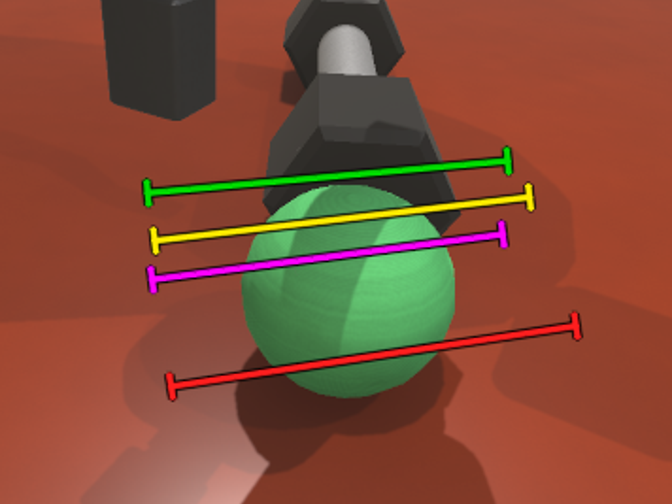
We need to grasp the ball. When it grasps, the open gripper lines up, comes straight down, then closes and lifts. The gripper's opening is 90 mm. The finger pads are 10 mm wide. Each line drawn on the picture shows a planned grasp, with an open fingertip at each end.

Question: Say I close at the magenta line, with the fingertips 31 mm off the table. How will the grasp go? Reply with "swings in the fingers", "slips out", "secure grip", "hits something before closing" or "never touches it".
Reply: secure grip
